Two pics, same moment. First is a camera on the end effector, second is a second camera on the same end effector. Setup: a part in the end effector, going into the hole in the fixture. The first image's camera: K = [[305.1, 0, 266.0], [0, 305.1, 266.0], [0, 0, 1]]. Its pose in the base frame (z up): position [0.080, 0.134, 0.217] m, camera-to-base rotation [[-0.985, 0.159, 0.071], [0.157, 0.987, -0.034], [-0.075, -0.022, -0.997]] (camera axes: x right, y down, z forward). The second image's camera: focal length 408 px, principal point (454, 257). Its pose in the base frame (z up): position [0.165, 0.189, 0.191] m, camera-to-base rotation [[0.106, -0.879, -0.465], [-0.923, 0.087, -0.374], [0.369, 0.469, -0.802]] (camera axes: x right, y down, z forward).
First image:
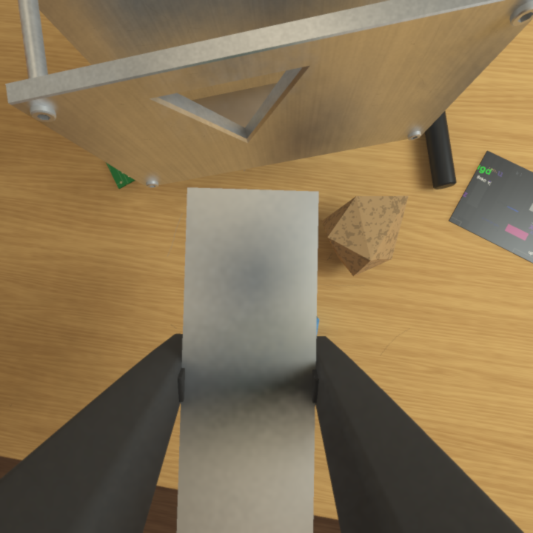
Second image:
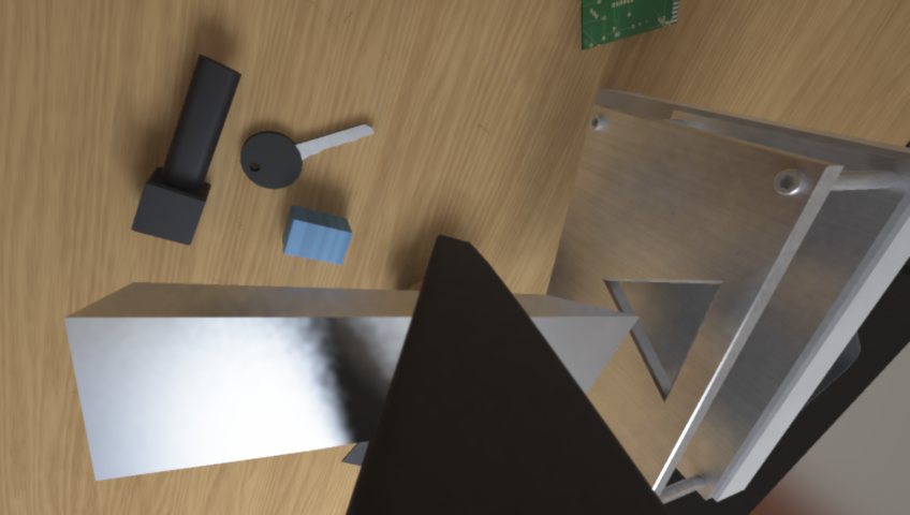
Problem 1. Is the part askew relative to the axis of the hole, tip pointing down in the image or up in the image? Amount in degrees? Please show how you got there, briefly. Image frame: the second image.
Tip at (581, 340)
50 mm back along its center line: (434, 345)
If it were straight, that would be at (428, 370)
The difference has a component of 23.2 px up in the image
At about 3.99 px/mm, that's 23.2 / 3.99 = 5.8 mm
Its rear end leans asin(5.8 / 50) = 7° that way, so its tip points down in the image
Answer: down, 7°
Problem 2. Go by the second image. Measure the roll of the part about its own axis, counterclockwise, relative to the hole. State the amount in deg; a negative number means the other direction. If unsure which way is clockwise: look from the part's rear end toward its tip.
-6
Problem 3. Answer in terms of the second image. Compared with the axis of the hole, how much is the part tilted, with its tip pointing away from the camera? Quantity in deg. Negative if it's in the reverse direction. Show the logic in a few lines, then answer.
If it were straight, the part would be seen about 53° from end-on
It's seen about 45° from end-on
Its rear end leans 53 - 45 = 8° closer to the camera, so its tip points farther from the camera
Answer: 8
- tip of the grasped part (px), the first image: (253, 199)
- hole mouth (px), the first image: (236, 108)
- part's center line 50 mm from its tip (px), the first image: (250, 350)
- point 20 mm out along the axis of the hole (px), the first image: (245, 165)
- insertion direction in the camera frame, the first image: [-0.16, -0.99, 0.03]
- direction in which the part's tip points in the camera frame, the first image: [0.02, -1.00, 0.03]
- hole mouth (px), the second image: (656, 320)
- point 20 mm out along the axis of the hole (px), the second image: (610, 329)
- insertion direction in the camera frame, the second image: [0.92, -0.09, 0.37]
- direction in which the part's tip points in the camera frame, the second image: [0.89, 0.07, 0.46]
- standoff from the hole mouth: 31.9 mm
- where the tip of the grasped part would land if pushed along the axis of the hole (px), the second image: (657, 324)
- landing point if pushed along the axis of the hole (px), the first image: (239, 106)
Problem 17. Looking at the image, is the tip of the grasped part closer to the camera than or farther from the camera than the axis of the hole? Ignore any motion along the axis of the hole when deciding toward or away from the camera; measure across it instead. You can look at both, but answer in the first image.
closer
